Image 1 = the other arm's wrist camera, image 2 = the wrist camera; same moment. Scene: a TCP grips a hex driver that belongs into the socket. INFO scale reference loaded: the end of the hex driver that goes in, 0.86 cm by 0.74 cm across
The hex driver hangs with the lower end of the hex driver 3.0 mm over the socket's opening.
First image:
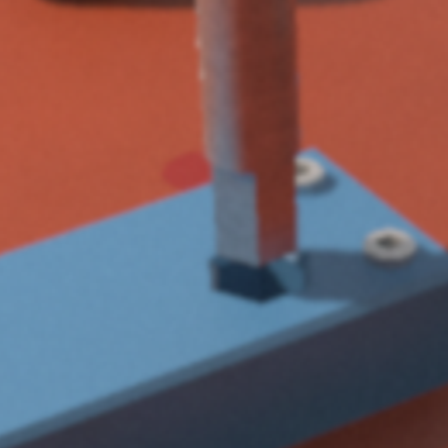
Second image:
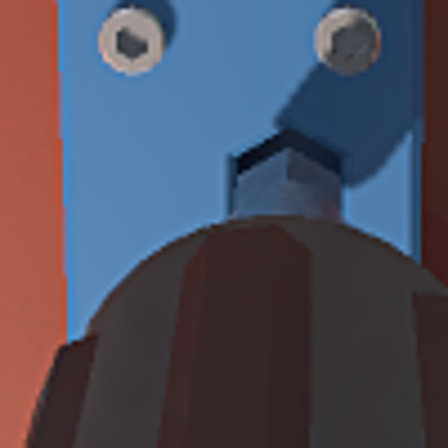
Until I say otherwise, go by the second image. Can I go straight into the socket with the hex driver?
Yes. It's lined up and straight, so push it straight in.
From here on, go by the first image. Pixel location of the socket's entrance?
[260, 271]
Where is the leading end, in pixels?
[257, 244]
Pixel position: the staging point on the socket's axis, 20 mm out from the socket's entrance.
[252, 79]
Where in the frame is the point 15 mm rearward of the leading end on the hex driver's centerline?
[250, 99]
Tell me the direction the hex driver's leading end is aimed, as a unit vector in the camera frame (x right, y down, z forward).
[0.06, 0.88, 0.48]
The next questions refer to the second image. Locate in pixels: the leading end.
[288, 203]
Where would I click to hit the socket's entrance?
[289, 189]
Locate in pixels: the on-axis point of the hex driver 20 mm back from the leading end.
[285, 283]
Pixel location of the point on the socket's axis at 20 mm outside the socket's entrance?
[286, 266]
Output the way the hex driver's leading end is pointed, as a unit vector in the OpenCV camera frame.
[0.00, -0.38, 0.92]
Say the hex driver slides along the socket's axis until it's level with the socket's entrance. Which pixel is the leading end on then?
[289, 192]
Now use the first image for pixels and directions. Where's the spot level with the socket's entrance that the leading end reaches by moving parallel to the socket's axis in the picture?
[258, 272]
